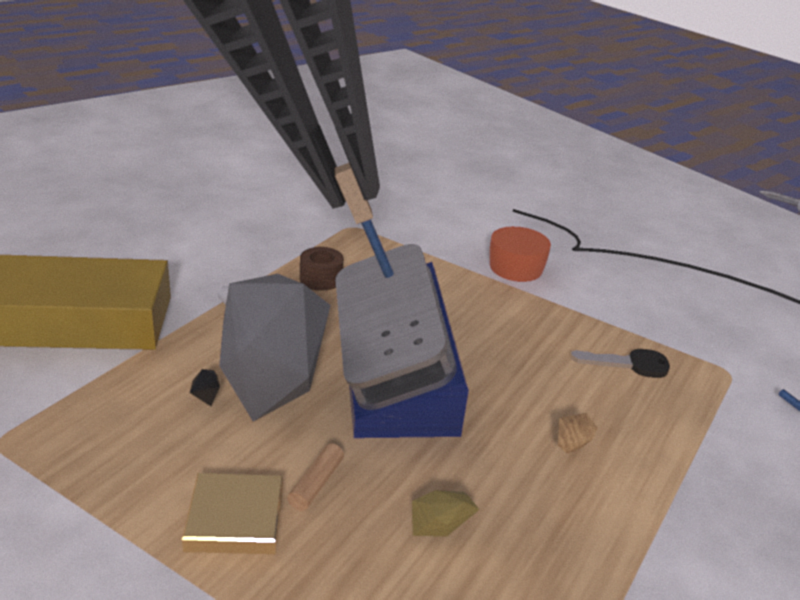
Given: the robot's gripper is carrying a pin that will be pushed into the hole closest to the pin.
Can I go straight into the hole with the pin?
Yes. It's lined up and straight, so push it straight in.
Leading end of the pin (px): (389, 274)
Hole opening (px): (418, 341)
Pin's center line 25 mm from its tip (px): (367, 224)
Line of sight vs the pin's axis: 59°
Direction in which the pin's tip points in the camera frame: [0.33, 0.77, 0.55]
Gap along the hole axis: 37 mm
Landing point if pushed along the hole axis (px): (418, 341)
